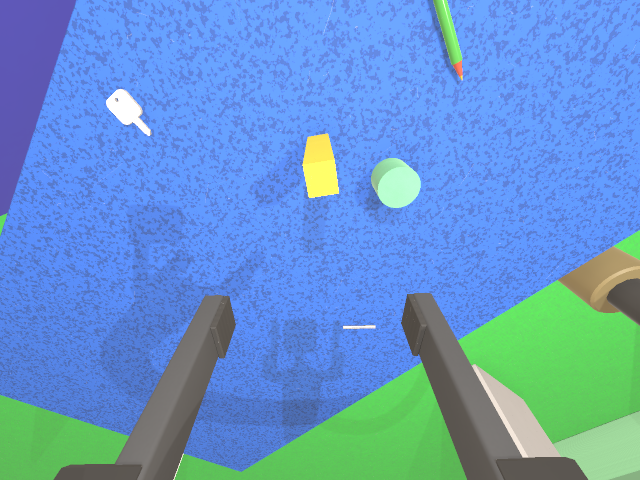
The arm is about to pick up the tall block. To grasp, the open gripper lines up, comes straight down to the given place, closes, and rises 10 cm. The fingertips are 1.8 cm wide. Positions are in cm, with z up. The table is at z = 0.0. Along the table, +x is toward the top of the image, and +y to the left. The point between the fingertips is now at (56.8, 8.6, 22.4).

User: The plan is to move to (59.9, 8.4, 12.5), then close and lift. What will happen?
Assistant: The fingers miss it, and close on air.

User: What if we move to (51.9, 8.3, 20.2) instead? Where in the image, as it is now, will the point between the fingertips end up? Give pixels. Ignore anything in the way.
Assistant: (322, 342)

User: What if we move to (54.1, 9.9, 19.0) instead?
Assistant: (296, 301)

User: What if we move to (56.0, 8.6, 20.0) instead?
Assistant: (318, 288)

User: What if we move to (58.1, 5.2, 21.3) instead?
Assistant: (390, 270)
